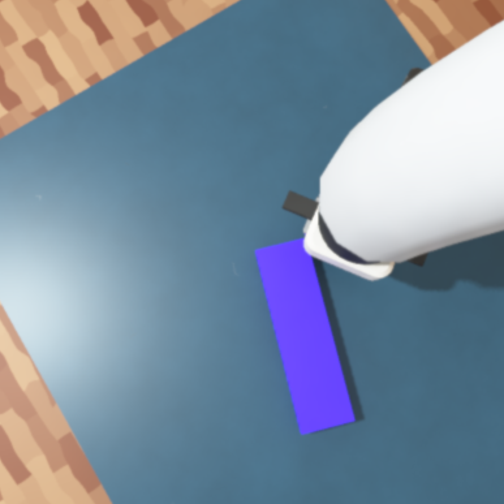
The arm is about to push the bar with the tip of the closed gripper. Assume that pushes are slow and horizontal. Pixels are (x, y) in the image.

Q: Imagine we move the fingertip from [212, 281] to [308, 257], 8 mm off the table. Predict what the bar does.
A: It slides, and turns clockwise by about 35° (seen from above).
